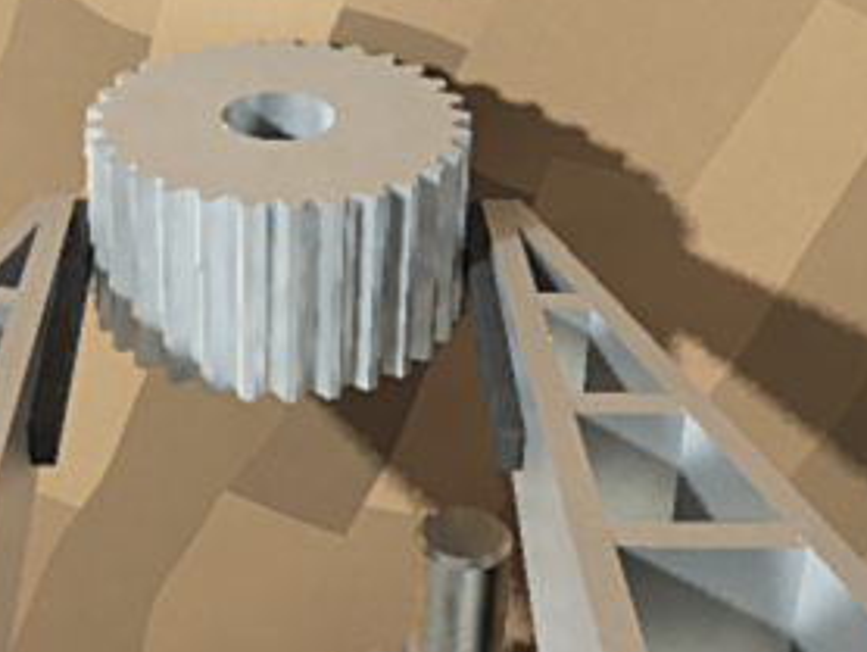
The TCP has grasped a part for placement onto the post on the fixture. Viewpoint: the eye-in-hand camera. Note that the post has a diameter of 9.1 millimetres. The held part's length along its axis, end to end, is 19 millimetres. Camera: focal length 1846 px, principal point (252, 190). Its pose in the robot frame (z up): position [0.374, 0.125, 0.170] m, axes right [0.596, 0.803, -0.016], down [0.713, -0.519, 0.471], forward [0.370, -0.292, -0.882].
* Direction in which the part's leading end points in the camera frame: [0.00, 0.88, 0.48]

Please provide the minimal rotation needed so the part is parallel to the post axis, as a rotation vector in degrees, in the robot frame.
[0, 0, 0]

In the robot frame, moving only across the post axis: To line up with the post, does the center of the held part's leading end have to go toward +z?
Yes
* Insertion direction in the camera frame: [0.00, 0.88, 0.47]

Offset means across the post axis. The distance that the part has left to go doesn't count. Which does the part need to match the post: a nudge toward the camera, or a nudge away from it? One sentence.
It needs a nudge toward the camera.
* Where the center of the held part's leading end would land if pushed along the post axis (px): (274, 429)

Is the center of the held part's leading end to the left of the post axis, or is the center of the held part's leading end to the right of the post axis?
Left
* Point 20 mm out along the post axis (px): (476, 350)
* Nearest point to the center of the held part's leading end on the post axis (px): (473, 392)
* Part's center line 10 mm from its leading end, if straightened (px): (277, 205)
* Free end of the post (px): (463, 532)

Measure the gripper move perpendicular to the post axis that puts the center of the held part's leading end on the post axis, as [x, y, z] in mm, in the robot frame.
[10.5, 14.1, 15.8]
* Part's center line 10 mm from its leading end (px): (277, 206)

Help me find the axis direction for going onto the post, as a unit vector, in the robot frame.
[0.80, -0.60, 0.00]
